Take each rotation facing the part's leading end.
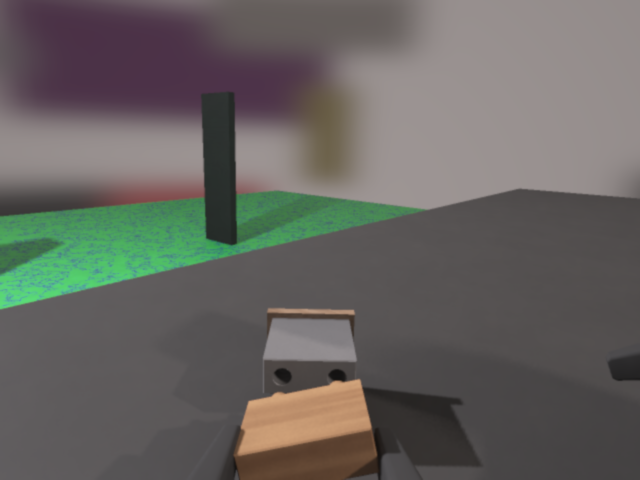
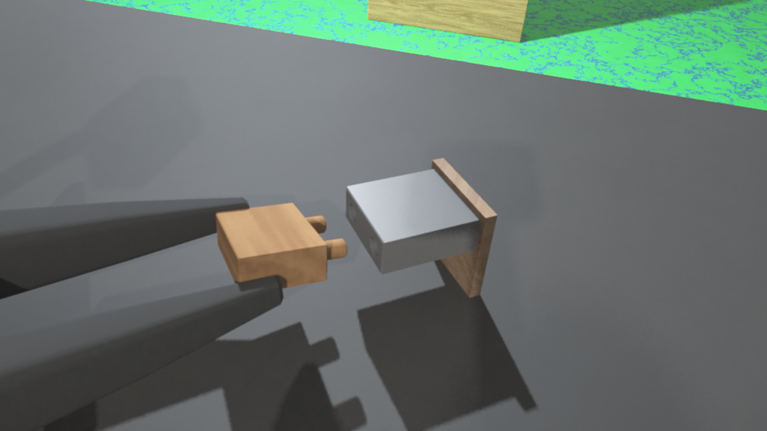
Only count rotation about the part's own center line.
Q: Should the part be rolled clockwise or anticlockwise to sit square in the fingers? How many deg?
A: 12.9° anticlockwise
